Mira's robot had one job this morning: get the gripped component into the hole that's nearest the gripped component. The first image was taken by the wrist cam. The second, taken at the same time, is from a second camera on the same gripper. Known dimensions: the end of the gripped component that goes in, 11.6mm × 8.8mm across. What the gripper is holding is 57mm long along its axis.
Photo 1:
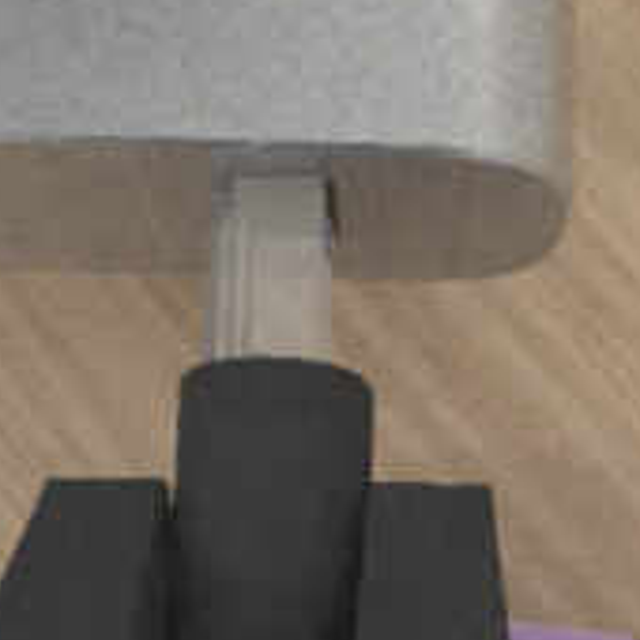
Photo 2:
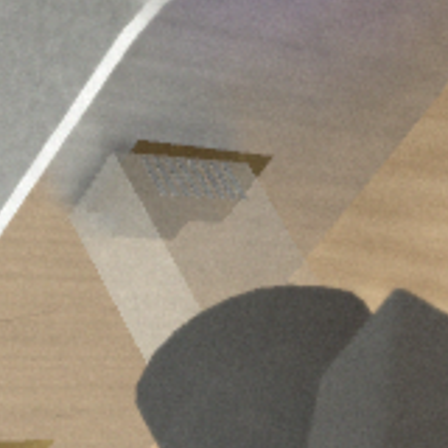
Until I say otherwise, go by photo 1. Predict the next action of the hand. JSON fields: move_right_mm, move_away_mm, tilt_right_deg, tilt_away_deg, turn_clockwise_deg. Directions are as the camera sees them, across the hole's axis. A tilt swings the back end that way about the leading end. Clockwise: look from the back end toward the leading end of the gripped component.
{"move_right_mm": 0.6, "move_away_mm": 1.9, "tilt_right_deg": 0, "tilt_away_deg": 0, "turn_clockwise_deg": 2}

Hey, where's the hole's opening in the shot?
(292, 209)

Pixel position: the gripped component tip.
(285, 202)

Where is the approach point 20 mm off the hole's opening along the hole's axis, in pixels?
(283, 451)

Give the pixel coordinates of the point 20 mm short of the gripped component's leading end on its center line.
(276, 447)

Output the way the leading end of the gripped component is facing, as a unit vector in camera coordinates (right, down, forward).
[0.01, -0.98, 0.19]

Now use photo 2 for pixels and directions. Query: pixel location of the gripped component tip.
(158, 187)

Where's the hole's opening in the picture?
(182, 183)

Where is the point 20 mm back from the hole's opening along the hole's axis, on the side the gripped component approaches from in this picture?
(309, 403)

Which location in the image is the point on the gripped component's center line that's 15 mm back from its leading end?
(251, 351)

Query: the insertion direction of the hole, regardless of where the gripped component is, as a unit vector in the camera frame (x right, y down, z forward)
[-0.51, -0.79, 0.35]

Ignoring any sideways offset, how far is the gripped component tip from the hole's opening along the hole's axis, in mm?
0 mm

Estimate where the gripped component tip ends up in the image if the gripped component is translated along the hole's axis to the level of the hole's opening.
(157, 185)

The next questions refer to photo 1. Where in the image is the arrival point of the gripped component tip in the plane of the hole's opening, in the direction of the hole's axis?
(285, 200)

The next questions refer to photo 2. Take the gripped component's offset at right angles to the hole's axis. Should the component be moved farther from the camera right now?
Yes

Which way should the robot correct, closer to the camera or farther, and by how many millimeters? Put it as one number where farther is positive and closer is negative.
+1 mm

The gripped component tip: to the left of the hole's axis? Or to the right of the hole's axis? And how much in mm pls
2 mm left
